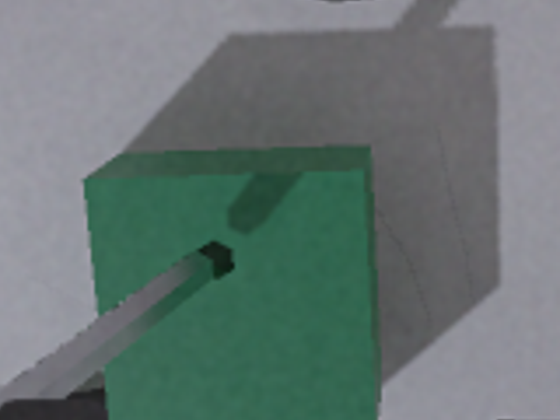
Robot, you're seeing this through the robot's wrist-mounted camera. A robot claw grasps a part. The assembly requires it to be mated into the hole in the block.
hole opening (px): (215, 259)
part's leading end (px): (197, 268)
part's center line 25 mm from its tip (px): (132, 317)
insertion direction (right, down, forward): [0.00, -0.32, 0.95]
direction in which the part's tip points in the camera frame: [0.18, -0.35, 0.92]

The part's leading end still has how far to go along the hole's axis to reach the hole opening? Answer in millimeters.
Can't tell exactly when looking along the axis: probably 1 to 24 mm. A look from the side would help.
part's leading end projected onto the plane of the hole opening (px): (206, 255)

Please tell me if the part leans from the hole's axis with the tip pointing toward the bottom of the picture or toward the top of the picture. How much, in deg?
2 degrees up

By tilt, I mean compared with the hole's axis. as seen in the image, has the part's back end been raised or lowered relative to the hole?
it's been lowered.

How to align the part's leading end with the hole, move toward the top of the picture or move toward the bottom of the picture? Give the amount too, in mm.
0.6 mm down

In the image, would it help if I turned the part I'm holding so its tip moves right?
No

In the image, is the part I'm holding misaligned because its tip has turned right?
Yes

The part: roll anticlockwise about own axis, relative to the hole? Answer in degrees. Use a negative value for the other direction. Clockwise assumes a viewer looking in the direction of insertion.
-2
